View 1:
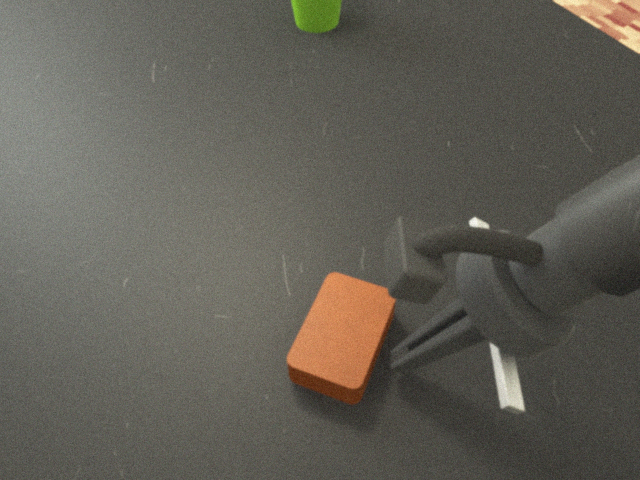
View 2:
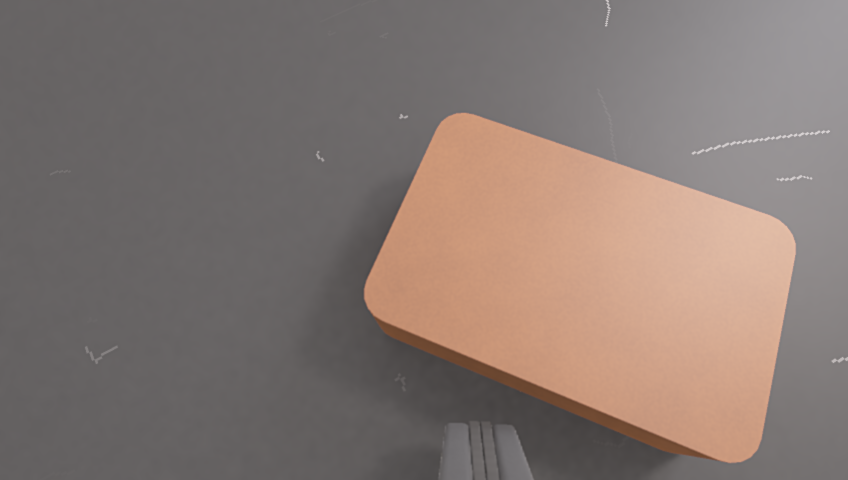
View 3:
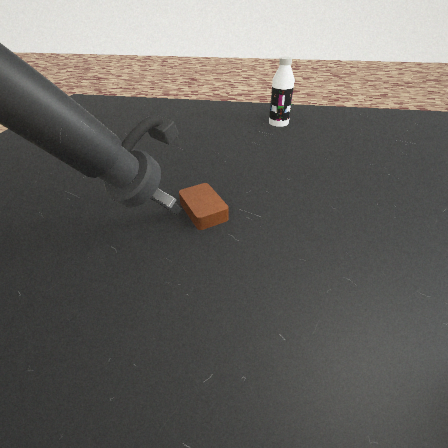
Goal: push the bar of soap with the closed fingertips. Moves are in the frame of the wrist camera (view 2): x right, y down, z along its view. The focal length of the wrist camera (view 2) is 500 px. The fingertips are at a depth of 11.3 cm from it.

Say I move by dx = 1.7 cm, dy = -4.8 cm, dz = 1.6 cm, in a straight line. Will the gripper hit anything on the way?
Yes

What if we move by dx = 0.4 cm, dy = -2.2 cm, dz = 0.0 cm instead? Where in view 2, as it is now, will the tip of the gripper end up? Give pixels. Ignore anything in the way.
(493, 348)
